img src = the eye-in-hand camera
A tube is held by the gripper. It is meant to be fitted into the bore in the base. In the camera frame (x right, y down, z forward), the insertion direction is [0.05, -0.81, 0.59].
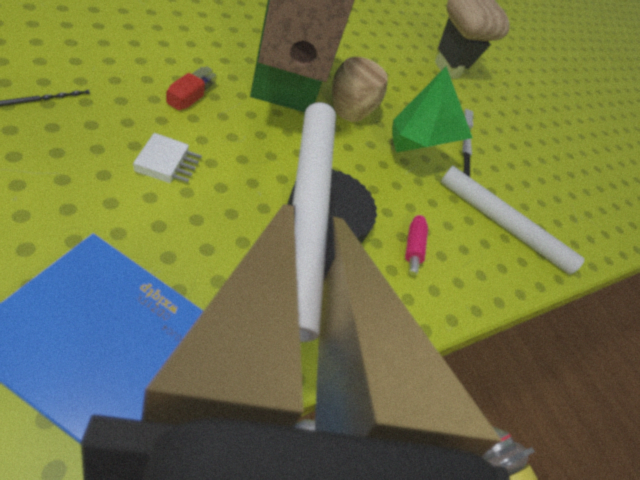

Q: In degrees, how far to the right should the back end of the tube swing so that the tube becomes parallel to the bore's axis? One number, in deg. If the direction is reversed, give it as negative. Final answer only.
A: +1
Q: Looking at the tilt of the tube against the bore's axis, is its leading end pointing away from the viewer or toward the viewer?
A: toward
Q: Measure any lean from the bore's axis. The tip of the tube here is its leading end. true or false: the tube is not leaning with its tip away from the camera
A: true
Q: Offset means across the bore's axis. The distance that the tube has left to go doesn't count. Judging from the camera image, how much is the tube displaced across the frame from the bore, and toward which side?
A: 12 mm toward the right
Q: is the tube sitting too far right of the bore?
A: yes
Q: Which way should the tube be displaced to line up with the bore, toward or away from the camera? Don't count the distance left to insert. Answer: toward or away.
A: away
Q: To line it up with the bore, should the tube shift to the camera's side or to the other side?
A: the other side
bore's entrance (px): (303, 53)
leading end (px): (320, 115)
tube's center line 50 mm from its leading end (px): (311, 200)
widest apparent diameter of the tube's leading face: 30 px
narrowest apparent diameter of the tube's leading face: 24 px
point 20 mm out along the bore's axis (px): (300, 75)
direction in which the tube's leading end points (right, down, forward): [0.07, -0.83, 0.55]
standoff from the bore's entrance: 57 mm
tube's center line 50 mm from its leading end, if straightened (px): (313, 197)
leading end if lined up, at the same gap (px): (294, 120)
